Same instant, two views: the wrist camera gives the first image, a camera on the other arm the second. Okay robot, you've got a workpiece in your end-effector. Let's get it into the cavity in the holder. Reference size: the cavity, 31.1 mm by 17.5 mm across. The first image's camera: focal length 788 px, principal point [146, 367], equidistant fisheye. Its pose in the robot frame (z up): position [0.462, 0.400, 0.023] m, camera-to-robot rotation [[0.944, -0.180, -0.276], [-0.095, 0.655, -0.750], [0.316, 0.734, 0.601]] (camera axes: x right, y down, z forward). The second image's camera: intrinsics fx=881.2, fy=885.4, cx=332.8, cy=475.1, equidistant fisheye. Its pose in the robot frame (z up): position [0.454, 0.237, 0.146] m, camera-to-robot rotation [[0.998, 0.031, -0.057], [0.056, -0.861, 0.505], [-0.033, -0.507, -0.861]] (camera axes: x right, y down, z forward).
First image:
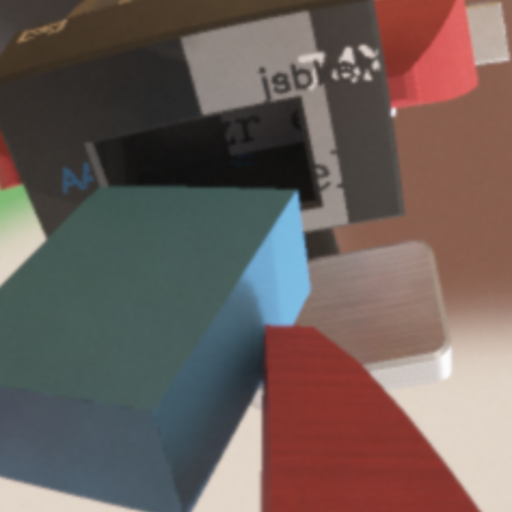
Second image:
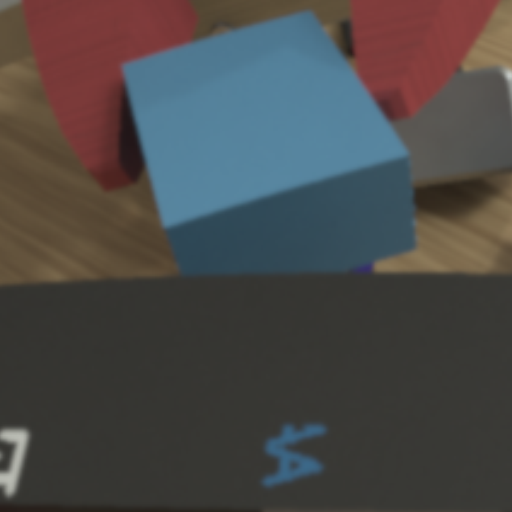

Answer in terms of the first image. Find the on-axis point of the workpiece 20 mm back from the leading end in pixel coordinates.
[136, 323]
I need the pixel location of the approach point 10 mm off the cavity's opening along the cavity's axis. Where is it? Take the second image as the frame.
[293, 286]
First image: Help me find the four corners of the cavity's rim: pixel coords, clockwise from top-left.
[91, 145], [296, 102], [316, 203], [125, 239]
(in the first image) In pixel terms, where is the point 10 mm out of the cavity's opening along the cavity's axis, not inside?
[204, 207]
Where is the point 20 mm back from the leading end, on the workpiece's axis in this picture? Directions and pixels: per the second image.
[258, 147]
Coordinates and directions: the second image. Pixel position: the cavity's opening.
[285, 359]
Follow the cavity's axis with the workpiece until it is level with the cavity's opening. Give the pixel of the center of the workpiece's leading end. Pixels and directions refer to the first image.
[206, 174]
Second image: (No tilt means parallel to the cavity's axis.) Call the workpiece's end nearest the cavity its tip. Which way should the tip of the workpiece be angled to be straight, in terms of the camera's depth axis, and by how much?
Away from the camera, 9°
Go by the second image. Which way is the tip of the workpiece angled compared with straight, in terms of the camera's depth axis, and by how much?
Toward the camera, 9°
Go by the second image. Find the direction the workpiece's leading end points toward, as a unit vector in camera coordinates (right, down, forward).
[0.29, 0.78, -0.55]
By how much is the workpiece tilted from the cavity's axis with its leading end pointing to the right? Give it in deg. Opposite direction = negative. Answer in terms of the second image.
19
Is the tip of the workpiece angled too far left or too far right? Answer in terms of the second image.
Too far right
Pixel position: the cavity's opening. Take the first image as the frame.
[206, 173]
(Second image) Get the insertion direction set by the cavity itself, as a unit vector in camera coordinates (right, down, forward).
[-0.05, 0.87, -0.48]
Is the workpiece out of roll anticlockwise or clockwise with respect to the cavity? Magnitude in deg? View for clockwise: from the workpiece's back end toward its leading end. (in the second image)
3 deg clockwise
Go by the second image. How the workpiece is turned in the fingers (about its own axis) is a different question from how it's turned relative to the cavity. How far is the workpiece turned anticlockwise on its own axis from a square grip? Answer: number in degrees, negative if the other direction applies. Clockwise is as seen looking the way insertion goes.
12
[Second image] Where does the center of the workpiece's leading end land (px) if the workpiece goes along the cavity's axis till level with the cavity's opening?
[285, 358]
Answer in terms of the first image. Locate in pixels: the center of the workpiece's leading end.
[203, 236]
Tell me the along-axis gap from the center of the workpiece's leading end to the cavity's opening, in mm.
17
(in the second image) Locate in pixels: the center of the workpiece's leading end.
[298, 238]
